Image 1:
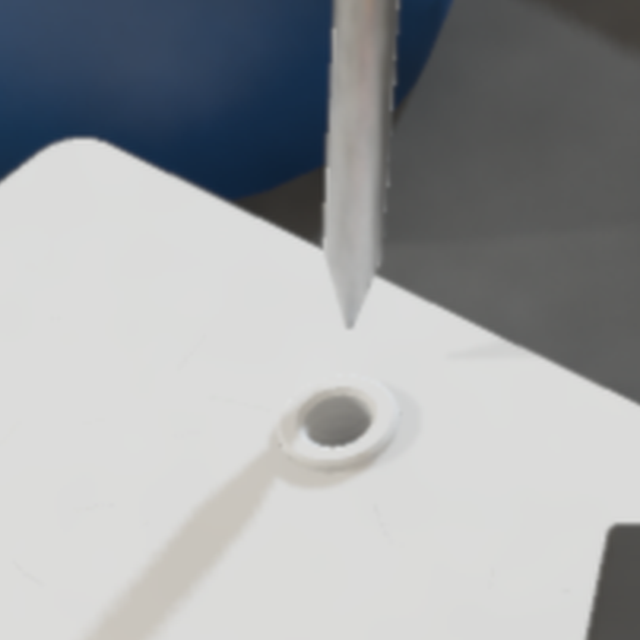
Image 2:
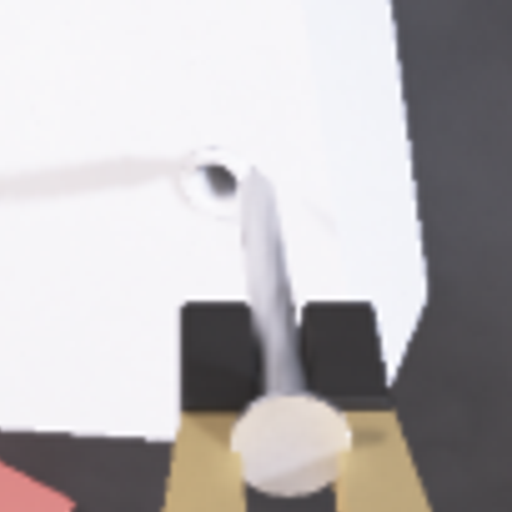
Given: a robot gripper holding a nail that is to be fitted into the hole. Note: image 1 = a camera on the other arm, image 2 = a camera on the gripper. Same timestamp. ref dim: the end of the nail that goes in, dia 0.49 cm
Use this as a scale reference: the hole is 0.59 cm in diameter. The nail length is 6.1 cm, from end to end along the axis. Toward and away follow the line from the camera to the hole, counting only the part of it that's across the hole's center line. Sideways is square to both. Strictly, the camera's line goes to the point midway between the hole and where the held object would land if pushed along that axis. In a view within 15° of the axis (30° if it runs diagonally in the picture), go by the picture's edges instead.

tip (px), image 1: (349, 327)
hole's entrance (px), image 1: (336, 417)
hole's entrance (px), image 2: (216, 185)
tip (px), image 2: (252, 168)
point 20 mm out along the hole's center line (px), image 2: (161, 260)
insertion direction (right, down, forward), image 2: [0.36, -0.51, 0.78]
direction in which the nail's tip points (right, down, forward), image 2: [0.00, -0.47, 0.88]
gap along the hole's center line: 2.8 mm
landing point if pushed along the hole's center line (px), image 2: (259, 158)
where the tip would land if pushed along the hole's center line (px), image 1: (356, 349)
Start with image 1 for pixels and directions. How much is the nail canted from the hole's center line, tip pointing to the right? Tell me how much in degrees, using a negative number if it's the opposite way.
-17
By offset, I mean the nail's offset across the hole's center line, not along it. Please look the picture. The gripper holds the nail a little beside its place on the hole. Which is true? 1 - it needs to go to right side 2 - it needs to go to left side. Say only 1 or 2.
2
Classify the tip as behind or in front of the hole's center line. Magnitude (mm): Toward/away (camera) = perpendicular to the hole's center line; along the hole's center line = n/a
7.1 mm behind
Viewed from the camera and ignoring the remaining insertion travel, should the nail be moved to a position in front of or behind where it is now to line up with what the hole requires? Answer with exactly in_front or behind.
in_front
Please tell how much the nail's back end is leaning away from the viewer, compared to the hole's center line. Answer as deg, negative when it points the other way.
13
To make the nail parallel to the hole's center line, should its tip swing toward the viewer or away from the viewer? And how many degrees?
13° away
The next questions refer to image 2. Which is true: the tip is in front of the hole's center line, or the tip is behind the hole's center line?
in front
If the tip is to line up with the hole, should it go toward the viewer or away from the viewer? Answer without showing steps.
away
